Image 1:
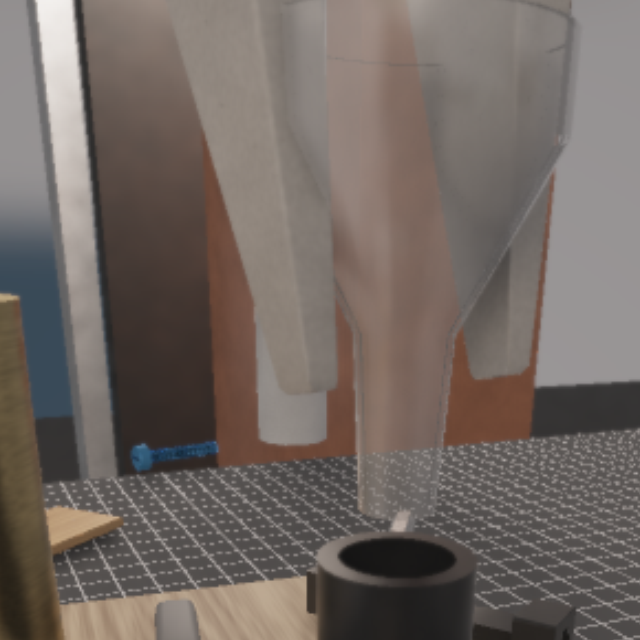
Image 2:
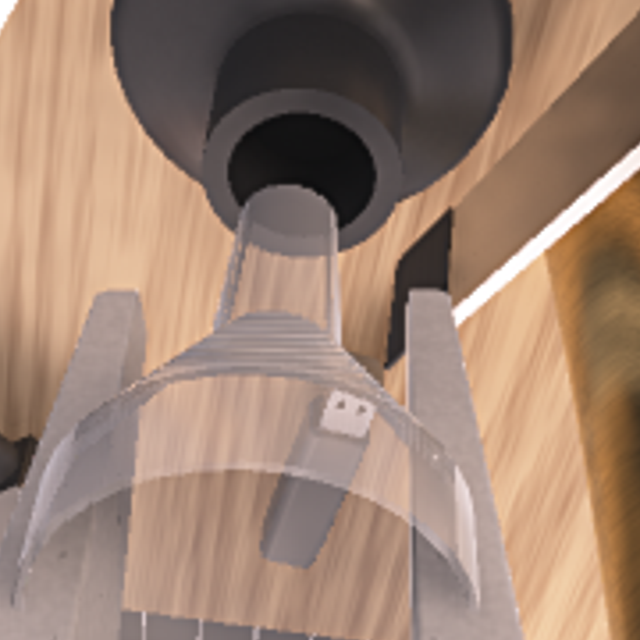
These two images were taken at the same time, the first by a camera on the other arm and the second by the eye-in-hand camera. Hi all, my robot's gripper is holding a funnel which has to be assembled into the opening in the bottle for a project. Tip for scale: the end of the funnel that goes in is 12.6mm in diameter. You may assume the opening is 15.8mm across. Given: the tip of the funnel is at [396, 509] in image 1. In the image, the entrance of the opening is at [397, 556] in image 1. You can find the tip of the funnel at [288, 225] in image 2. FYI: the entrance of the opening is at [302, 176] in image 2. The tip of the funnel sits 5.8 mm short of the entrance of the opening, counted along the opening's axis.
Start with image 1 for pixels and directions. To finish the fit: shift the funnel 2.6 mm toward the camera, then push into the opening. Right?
Yes. It's already straight, so go ahead.
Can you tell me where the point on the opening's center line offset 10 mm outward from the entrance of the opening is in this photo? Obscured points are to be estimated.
[399, 483]
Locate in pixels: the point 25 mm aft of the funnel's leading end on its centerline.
[405, 311]
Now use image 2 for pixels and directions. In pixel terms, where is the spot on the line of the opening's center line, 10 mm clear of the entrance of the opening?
[297, 231]
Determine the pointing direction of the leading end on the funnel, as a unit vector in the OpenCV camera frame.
[0.01, -0.61, 0.80]
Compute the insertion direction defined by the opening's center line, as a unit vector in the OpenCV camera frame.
[0.00, -0.61, 0.79]
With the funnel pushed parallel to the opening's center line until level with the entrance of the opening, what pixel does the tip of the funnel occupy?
[291, 194]
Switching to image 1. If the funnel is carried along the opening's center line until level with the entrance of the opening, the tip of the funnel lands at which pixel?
[395, 550]
